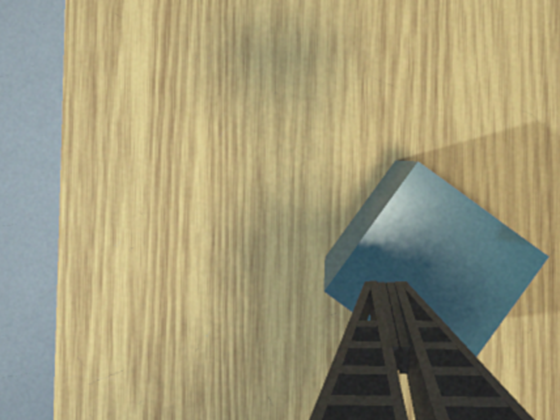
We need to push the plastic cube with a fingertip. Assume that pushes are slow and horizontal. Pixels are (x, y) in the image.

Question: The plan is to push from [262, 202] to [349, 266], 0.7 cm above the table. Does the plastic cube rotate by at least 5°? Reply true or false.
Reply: true
